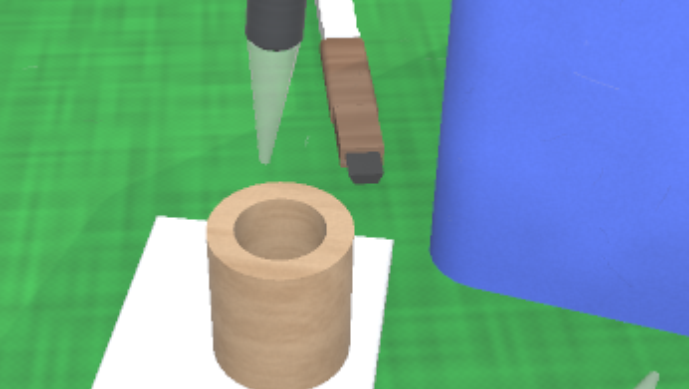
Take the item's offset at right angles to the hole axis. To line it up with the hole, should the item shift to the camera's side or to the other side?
the camera's side
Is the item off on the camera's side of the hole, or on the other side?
the other side
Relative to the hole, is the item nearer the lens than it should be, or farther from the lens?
Farther
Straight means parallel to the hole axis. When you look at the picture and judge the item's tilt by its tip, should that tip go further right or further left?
The tip should go further right.
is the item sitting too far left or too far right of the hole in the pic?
too far left
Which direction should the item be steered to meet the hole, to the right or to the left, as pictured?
It should be steered to the right.
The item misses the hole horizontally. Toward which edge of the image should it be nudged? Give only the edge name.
right
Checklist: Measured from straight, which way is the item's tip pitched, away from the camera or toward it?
The tip is pitched 2.2° toward the camera.
